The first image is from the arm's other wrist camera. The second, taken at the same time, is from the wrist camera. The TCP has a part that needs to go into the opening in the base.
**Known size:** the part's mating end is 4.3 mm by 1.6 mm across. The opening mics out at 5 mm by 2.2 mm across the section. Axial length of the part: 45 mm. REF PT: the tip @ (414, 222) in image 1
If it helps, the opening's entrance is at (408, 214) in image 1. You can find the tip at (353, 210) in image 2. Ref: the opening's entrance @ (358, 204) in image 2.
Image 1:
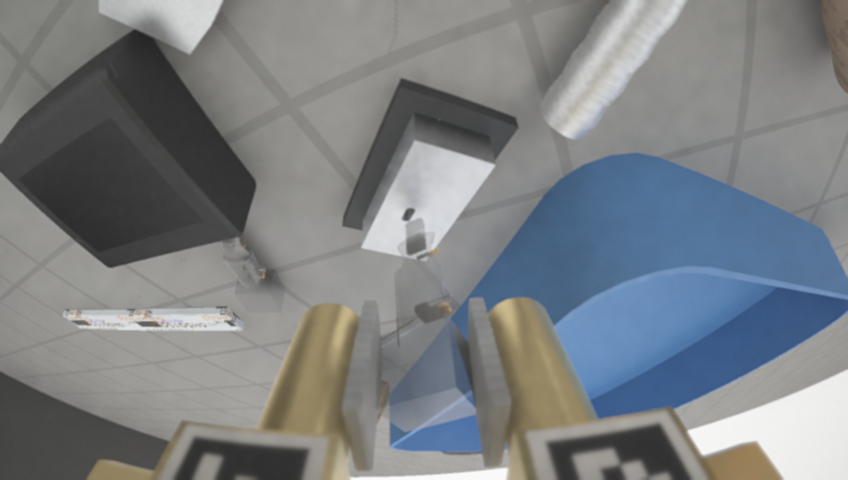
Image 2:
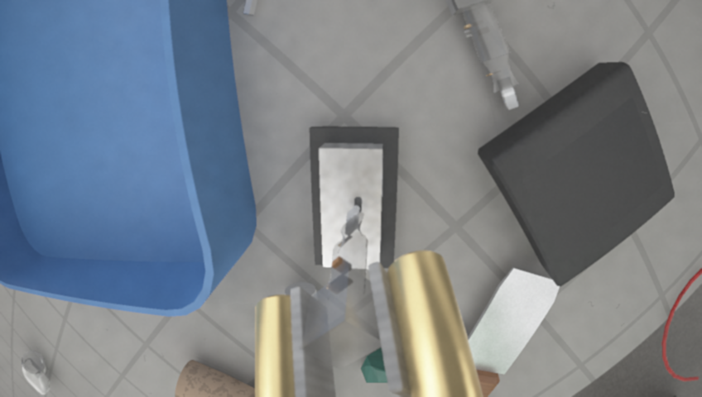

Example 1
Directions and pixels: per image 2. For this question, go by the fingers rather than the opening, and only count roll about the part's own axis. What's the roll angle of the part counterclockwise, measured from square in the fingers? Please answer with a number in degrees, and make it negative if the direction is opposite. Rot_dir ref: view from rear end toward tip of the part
25
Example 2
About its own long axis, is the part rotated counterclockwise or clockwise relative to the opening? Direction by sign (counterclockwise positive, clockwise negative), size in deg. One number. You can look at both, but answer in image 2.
-43
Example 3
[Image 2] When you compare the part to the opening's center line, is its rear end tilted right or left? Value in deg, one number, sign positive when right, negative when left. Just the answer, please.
6
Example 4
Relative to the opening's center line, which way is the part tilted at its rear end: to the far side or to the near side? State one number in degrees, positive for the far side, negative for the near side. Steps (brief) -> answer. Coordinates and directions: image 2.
Tip at (353, 210)
30 mm back along its center line: (346, 288)
If it were straight, that would be at (338, 262)
The difference has a component of 24.7 px to the far side
At about 4.07 px/mm, that's 24.7 / 4.07 = 6.1 mm
Its rear end leans asin(6.1 / 30) = 12° that way, so its tip points to the near side
Answer: 12
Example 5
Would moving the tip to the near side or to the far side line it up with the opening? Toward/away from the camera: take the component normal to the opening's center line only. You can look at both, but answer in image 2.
near side
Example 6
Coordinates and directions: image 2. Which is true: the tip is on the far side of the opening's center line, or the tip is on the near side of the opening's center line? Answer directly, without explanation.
far side
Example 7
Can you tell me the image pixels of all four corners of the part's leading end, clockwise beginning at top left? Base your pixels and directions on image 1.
(404, 223), (421, 216), (424, 221), (407, 228)
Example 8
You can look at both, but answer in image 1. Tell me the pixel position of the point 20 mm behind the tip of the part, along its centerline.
(419, 289)
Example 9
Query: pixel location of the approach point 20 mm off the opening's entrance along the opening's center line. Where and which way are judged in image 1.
(408, 292)
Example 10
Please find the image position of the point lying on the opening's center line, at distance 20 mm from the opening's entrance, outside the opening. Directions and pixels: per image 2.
(350, 233)
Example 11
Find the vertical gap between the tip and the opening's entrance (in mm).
2.6
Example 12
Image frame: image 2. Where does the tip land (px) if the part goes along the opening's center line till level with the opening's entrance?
(354, 207)
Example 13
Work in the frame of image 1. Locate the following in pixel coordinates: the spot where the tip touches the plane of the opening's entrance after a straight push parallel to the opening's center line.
(414, 213)
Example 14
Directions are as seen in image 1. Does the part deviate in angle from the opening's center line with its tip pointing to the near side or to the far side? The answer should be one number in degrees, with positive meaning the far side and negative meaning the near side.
13
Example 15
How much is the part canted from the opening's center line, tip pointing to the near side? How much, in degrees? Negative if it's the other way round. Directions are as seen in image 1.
-13
